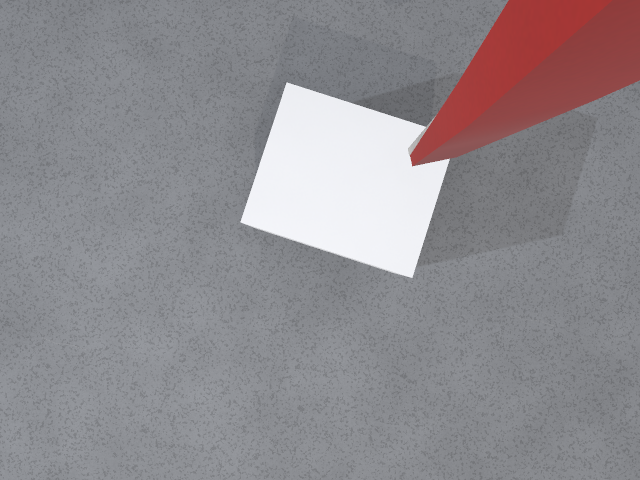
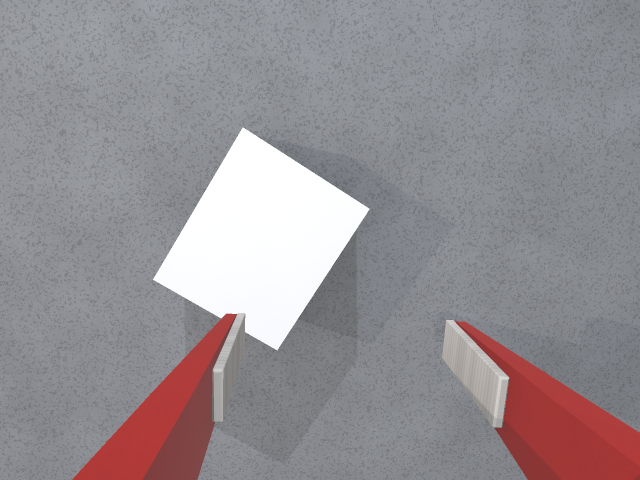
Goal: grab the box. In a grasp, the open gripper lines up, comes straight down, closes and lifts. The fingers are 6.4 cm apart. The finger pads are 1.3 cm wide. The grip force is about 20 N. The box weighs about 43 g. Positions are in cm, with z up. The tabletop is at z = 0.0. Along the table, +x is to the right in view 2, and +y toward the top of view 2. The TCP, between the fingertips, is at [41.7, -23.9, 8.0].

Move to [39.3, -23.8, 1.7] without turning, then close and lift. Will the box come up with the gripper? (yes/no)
no

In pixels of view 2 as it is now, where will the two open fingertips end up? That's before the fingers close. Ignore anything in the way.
[213, 277] and [350, 283]
